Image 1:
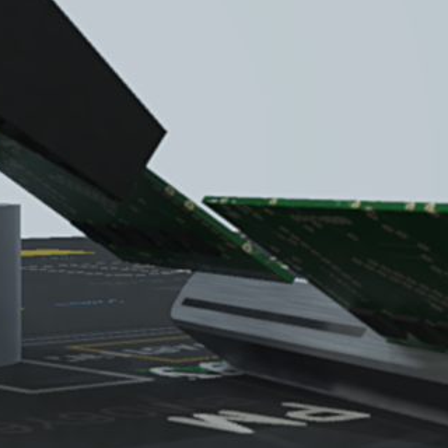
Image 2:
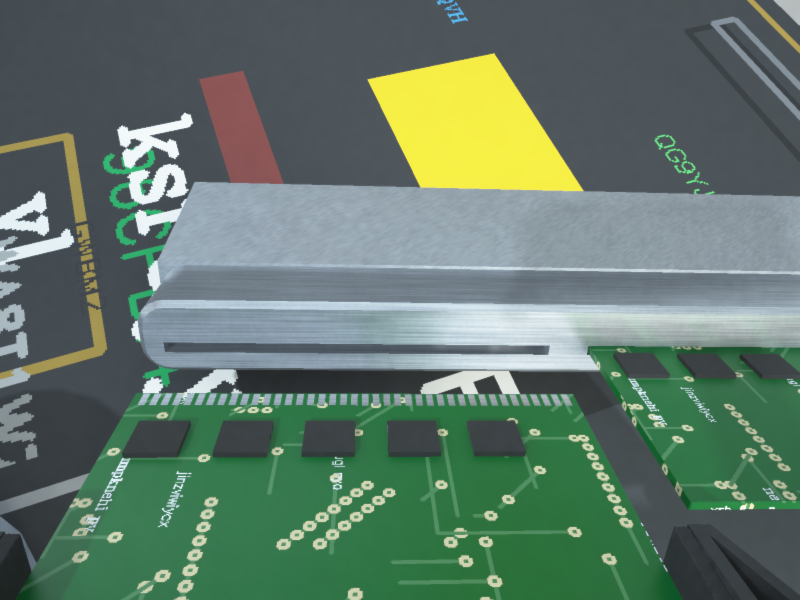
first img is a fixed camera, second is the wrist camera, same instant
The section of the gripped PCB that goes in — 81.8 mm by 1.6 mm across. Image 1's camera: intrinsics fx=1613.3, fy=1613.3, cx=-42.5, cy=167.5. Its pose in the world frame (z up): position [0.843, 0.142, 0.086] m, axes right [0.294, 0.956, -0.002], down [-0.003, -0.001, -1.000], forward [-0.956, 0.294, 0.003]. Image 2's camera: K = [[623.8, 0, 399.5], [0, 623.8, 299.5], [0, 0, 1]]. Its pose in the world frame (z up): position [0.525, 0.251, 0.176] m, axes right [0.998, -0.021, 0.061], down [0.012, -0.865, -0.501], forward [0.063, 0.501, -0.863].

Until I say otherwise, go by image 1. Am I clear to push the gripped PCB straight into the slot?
Yes. It's lined up and straight, so slide it straight in.
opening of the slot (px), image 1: (263, 315)
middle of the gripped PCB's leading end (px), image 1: (201, 269)
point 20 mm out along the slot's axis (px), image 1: (194, 265)
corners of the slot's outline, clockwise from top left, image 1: (187, 297), (364, 327), (358, 337), (182, 305)
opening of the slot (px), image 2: (360, 348)
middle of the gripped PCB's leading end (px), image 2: (359, 396)
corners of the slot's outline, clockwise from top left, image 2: (169, 342), (544, 345), (543, 354), (170, 352)
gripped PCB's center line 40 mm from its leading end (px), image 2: (357, 569)
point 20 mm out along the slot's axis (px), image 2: (359, 402)
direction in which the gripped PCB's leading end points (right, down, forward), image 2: [-0.05, -0.43, 0.90]
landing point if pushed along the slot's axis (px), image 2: (359, 348)
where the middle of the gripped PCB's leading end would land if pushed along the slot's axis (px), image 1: (263, 314)
